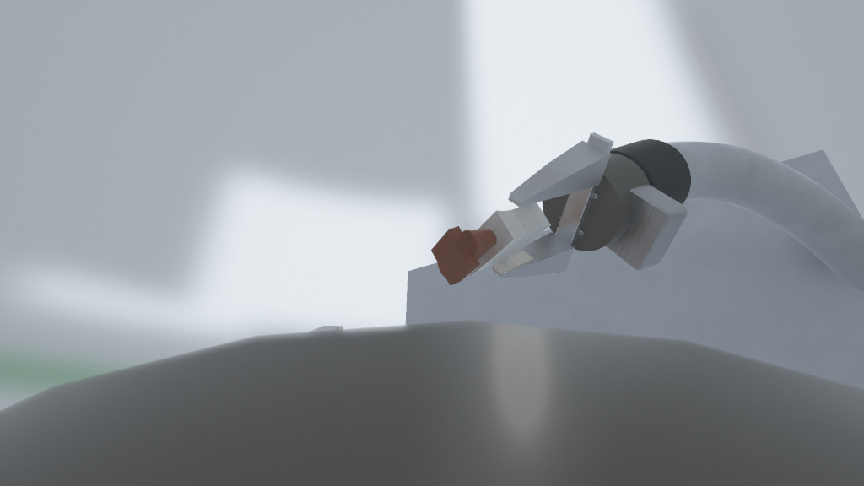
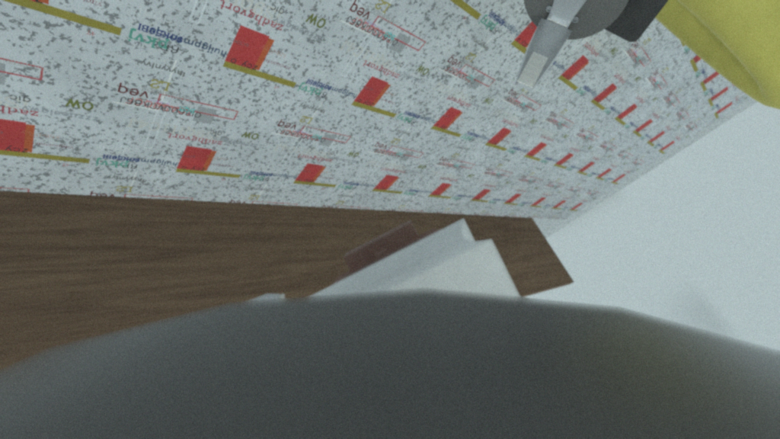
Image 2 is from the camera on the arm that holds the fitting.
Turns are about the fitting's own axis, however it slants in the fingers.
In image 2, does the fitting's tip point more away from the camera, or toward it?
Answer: Away

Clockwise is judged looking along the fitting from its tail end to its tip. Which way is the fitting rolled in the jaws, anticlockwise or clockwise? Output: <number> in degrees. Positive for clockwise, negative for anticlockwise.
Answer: -28
